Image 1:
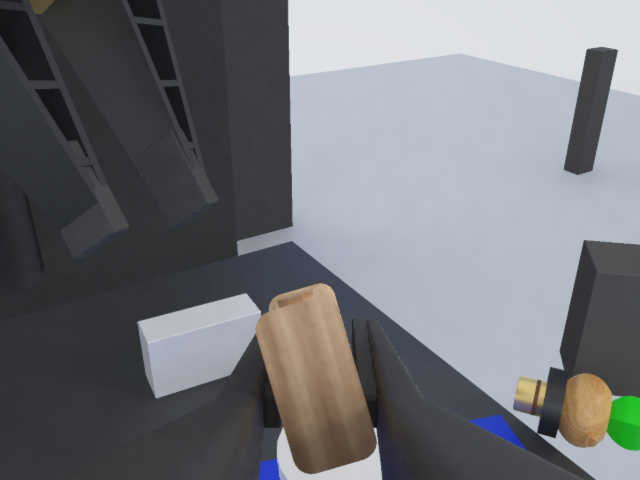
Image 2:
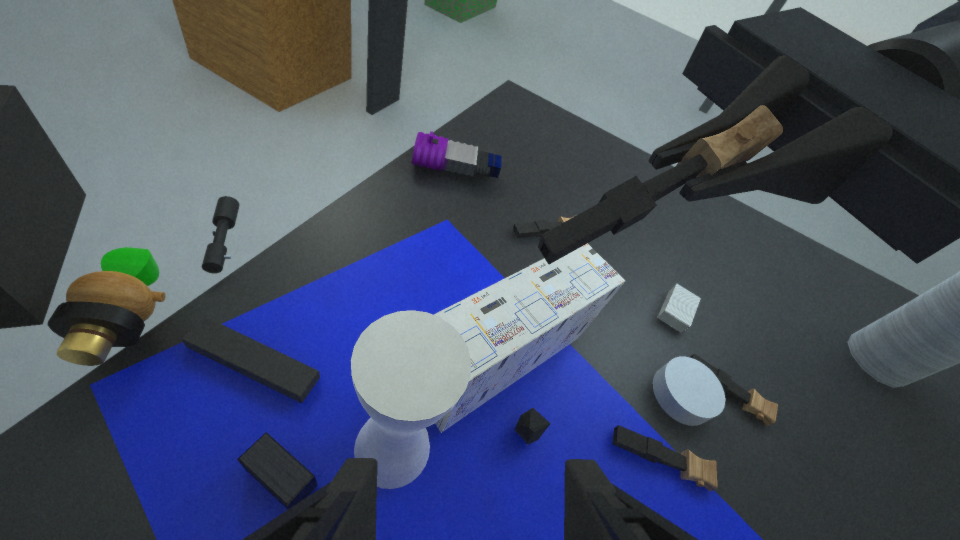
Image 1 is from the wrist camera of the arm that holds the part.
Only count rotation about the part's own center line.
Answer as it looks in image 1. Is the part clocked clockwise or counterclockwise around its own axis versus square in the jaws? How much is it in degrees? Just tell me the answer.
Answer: 16° counterclockwise
